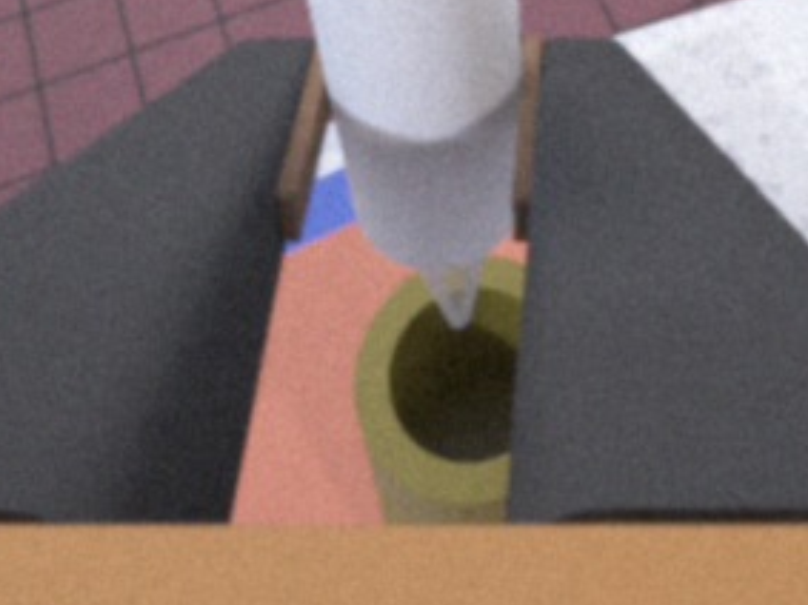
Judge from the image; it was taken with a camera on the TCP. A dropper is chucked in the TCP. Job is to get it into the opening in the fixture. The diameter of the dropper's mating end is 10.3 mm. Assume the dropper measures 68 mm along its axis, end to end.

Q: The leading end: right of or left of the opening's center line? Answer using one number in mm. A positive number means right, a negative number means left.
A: -0.6
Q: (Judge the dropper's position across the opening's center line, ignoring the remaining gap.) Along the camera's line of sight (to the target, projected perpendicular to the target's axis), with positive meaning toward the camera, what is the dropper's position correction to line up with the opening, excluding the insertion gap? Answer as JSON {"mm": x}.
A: {"mm": -3.4}
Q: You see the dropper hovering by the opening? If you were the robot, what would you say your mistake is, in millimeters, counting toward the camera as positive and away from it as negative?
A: +3.4 mm
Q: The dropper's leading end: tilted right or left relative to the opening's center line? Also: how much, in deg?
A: 0°
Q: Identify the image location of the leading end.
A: (458, 316)
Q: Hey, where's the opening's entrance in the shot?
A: (472, 371)
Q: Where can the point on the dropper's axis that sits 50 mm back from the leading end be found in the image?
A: (419, 32)
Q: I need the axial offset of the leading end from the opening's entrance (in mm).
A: 21.8 mm
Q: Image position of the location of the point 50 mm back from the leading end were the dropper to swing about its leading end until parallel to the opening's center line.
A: (419, 32)
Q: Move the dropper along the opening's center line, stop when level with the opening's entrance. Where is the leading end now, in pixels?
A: (471, 405)
